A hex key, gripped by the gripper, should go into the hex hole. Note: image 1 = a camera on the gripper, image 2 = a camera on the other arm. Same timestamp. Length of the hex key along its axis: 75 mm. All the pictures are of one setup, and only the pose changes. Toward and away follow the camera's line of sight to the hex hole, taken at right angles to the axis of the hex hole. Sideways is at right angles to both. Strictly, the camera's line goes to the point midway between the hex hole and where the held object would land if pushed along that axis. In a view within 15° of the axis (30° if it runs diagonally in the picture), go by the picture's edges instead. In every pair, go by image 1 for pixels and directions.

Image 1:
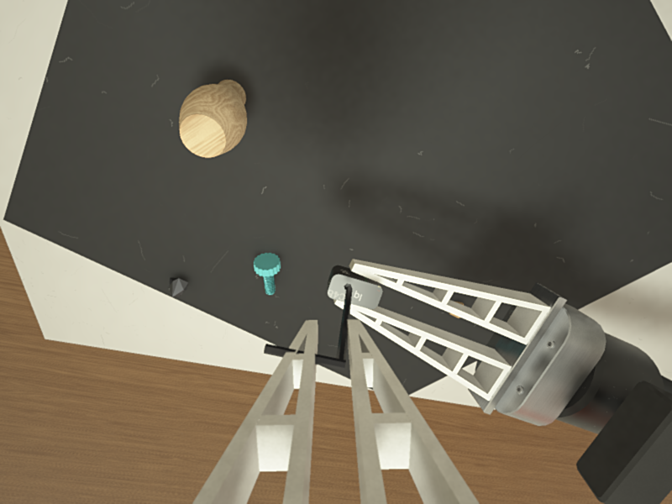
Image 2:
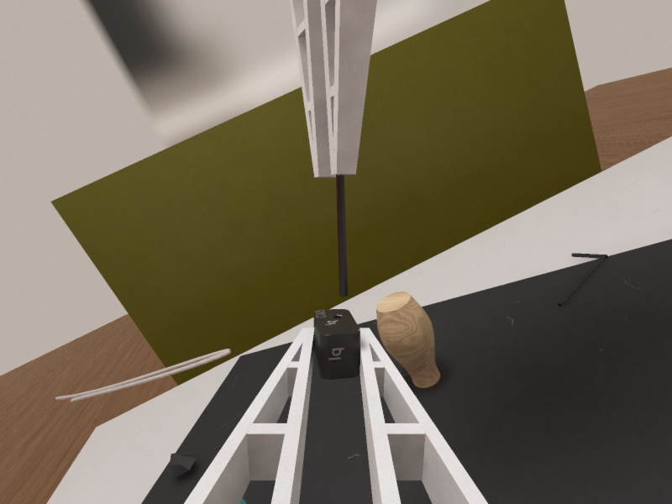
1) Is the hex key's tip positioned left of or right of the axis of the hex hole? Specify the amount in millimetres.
right, 1 mm
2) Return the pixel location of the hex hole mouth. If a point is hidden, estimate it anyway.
(347, 287)
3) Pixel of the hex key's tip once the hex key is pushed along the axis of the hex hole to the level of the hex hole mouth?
(348, 282)
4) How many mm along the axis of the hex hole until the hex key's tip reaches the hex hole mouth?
8 mm

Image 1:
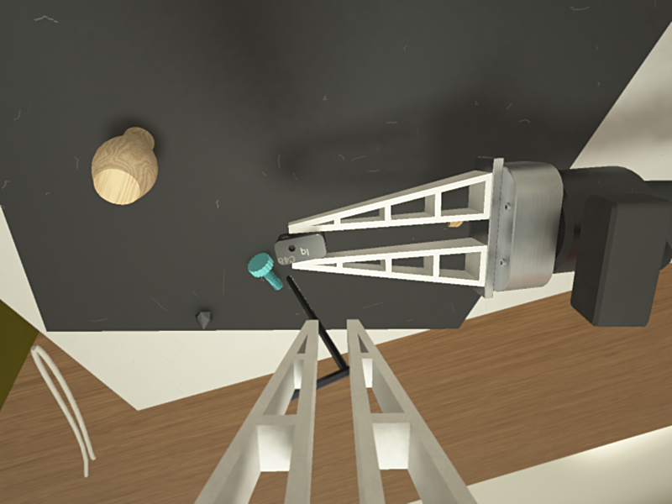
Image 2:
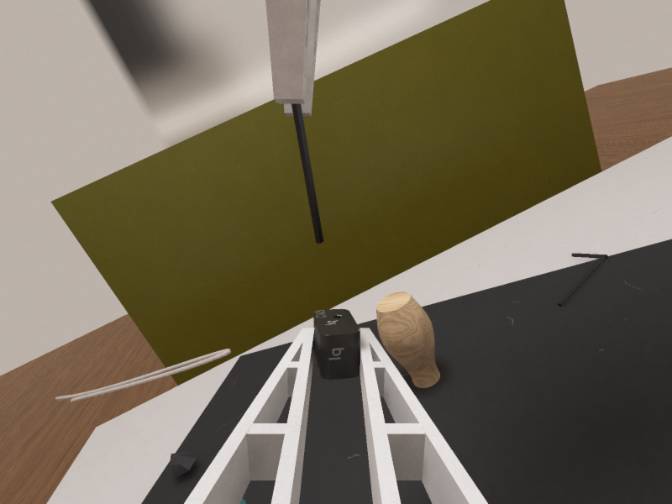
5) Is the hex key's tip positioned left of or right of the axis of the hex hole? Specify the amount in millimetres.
right, 3 mm
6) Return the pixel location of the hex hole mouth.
(291, 248)
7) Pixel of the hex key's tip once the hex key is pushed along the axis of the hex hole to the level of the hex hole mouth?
(293, 258)
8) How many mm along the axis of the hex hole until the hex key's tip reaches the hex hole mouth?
29 mm

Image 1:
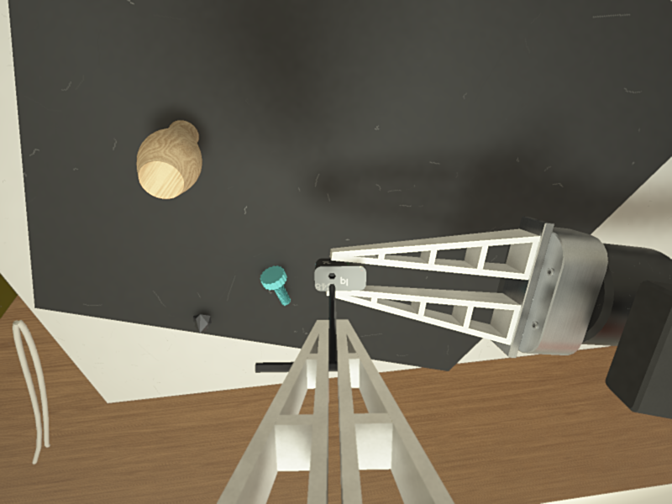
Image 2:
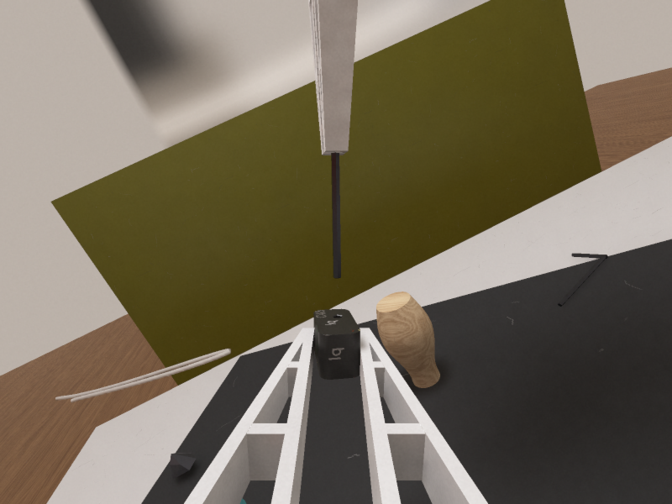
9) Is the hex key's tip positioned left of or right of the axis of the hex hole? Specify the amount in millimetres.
0 mm
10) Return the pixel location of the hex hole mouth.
(332, 276)
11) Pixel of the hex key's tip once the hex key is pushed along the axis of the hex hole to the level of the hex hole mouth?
(332, 276)
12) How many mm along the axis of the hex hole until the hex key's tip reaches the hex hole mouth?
15 mm

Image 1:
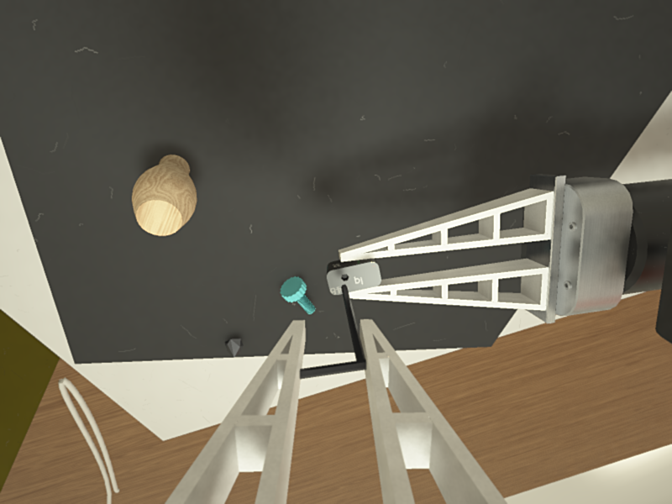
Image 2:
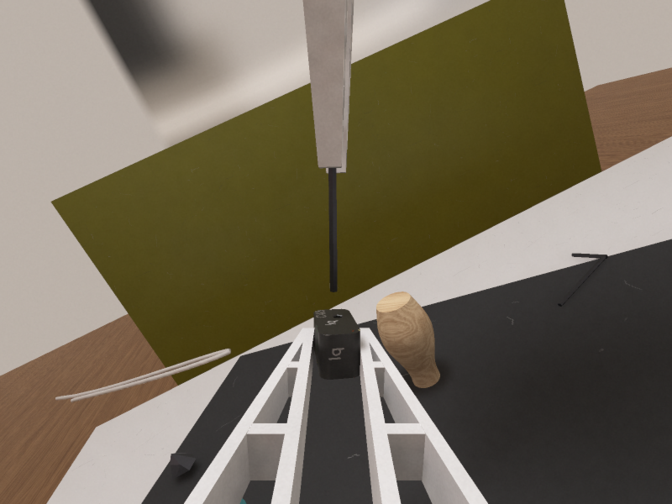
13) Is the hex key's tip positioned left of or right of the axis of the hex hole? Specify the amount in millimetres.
left, 1 mm
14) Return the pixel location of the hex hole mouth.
(345, 277)
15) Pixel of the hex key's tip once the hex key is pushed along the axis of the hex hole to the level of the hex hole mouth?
(343, 280)
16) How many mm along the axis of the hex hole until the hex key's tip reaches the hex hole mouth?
10 mm

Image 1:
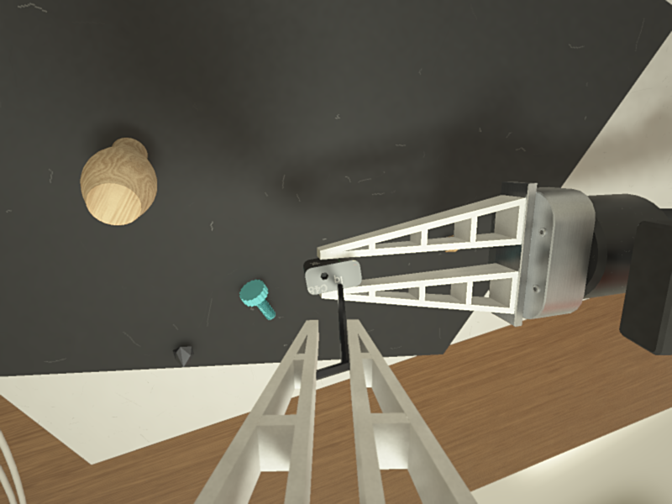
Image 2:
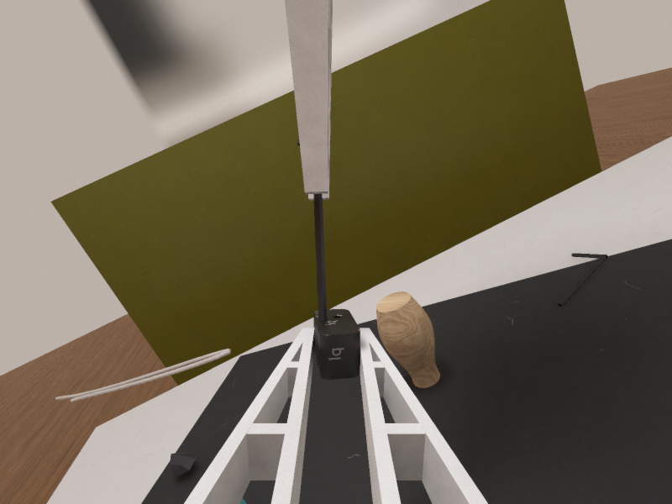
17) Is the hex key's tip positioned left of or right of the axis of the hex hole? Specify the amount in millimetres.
right, 5 mm
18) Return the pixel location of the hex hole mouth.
(324, 276)
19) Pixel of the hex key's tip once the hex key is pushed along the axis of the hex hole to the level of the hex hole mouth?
(339, 285)
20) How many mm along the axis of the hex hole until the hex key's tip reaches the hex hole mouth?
1 mm
